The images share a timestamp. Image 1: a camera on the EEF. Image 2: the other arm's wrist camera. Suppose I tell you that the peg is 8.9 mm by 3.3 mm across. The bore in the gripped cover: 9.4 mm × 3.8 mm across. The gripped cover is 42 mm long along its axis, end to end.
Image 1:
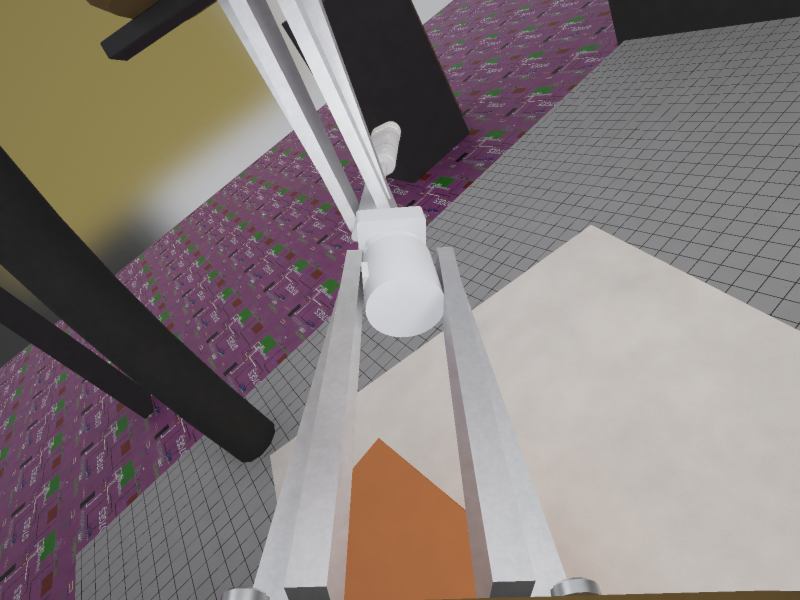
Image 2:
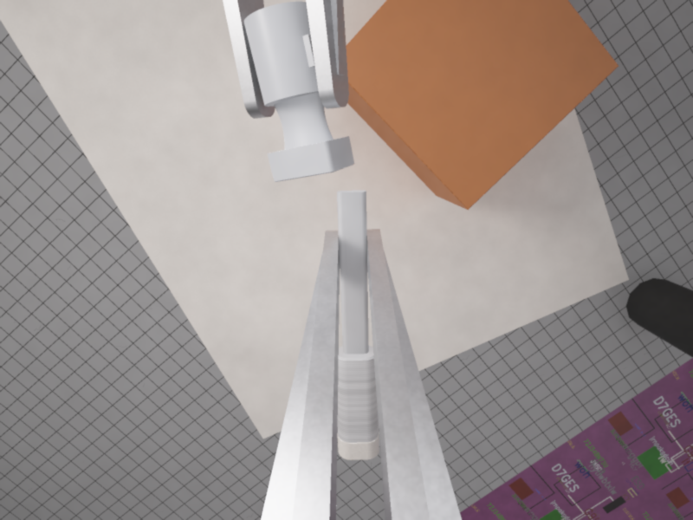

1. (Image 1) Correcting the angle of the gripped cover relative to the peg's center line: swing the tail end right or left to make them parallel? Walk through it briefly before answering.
Leading end at [389, 229]
30 mm back along its center line: [400, 280]
If it were straight, that would be at [381, 286]
The difference has a component of 17.1 px right
At about 3.76 px/mm, that's 17.1 / 3.76 = 4.5 mm
Its tail end leans asin(4.5 / 30) = 9° that way, so its leading end points left
Answer: left
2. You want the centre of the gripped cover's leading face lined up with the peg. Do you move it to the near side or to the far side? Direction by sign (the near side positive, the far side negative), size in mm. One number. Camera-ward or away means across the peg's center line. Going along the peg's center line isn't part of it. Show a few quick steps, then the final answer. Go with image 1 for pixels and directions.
Image 1: leading end at [389, 229], peg at [363, 234]
Image 2: leading end at [314, 173], peg at [351, 191]
Let g be the gap along the axis, d the offset away from image 1's camera, and s the offset to the right in image 1
s ≈ 8.1 mm
In image 1 it looks -3.3 mm out along the axis: 0.52 g + 0.85 d - 0.04 s = -3.3
In image 2 it looks 5.6 mm out along the axis: 0.99 g + 0.12 d + 0.1 s = 5.6
Solving: g = 5.7 mm, d = -7.0 mm
Answer: -7.0
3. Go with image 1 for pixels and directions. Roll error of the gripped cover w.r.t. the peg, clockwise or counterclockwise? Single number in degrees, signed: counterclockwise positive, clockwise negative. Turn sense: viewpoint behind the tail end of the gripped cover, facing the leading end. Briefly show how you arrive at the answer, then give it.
Across its leading end, its midline runs from [357, 232] to [421, 227]
Matched to the peg, that would run from [361, 244] to [418, 214]
So it's rolled about 25° clockwise
Answer: -25
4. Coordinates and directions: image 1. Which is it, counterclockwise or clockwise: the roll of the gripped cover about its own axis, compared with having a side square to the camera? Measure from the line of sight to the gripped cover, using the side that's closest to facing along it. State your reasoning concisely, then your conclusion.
Across its leading end, its midline runs from [357, 232] to [421, 227]
Square to the camera, that would run from [358, 236] to [421, 222]
So it's rolled about 8° clockwise
Answer: clockwise
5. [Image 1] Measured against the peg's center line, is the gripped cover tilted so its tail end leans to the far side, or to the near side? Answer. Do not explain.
near side
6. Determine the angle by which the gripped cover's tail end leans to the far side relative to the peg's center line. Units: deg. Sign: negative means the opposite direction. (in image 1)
-5
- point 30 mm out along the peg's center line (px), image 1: [351, 288]
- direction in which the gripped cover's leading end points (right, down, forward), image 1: [-0.11, -0.57, 0.81]
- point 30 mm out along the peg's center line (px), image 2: [348, 83]
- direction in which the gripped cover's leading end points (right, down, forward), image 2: [0.20, 0.94, 0.28]
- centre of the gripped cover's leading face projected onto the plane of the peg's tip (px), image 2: [316, 192]
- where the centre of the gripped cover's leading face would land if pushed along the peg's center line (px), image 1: [390, 220]
